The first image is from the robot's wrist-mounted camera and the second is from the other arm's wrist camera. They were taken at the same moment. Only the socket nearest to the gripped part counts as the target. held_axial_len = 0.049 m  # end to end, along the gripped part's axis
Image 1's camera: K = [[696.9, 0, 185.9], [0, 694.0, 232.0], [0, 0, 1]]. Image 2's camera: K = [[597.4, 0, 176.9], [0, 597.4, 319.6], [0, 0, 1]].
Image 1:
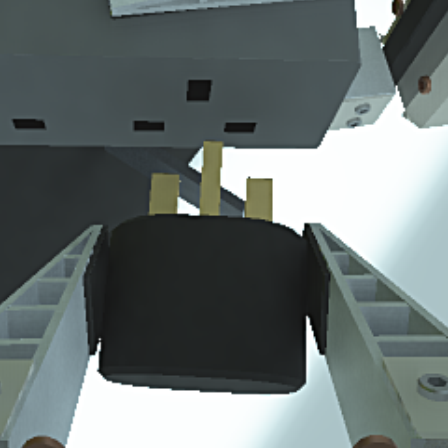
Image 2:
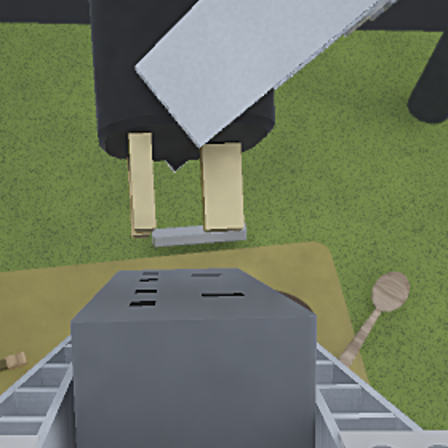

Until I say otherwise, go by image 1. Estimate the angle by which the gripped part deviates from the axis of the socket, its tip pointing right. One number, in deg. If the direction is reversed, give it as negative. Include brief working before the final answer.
Tip at x=213, y=161
30 mm back along its center line: x=205, y=293
If it were straight, that would be at x=215, y=292
The difference has a component of 9.7 px left
At about 4.79 px/mm, that's 9.7 / 4.79 = 2.0 mm
Its rear end leans asin(2.0 / 30) = 4° that way, so its tip points right
Answer: 4
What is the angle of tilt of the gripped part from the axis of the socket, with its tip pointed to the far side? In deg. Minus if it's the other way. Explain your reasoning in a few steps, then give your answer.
Tip at x=213, y=161
30 mm back along its center line: x=205, y=293
If it were straight, that would be at x=215, y=292
The difference has a component of 0.8 px to the far side
At about 1.14 px/mm, that's 0.8 / 1.14 = 0.7 mm
Its rear end leans asin(0.7 / 30) = 1° that way, so its tip points to the near side
Answer: -1
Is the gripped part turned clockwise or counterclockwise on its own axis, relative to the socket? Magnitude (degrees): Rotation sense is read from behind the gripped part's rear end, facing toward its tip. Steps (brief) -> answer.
Across its tip, its midline runs from x=149, y=158 to x=276, y=164
Matched to the socket, that would run from x=149, y=157 to x=276, y=166
So it's rolled about 4° counterclockwise
Answer: counterclockwise, 4°
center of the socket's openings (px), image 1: x=196, y=107
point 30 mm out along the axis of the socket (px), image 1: x=198, y=231
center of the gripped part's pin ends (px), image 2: x=188, y=233
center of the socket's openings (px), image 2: x=188, y=295
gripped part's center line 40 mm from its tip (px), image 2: x=178, y=34
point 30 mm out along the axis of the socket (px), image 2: x=185, y=153
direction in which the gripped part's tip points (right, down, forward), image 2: [0.05, 0.99, 0.10]
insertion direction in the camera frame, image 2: [0.02, 0.99, 0.16]
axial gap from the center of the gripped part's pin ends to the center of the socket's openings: 13.6 mm
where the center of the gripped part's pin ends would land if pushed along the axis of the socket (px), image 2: x=189, y=297
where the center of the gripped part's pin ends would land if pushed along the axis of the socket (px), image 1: x=212, y=107
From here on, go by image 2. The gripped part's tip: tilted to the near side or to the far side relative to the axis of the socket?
near side
